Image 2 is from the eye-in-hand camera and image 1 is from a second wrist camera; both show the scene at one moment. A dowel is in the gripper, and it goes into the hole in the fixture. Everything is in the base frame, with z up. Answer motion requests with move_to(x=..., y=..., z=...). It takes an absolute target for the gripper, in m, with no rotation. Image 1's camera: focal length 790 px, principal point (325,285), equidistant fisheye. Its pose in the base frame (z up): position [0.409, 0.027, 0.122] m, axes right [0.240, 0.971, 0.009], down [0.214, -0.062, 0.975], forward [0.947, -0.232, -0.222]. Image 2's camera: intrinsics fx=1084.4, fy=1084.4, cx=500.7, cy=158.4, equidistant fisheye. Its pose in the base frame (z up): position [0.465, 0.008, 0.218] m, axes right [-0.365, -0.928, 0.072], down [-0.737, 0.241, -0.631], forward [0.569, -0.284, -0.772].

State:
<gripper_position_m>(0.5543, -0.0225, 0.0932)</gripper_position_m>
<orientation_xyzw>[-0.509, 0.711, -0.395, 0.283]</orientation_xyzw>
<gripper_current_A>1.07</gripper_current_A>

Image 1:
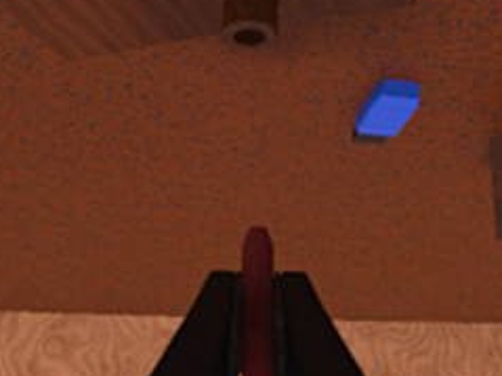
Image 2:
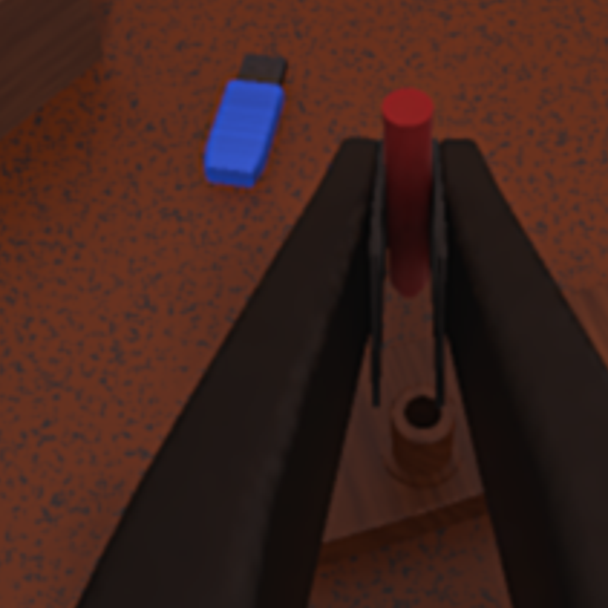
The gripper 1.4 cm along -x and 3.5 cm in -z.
move_to(x=0.5403, y=-0.0225, z=0.0582)

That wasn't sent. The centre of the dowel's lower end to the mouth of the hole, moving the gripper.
move_to(x=0.5531, y=-0.0249, z=0.0499)
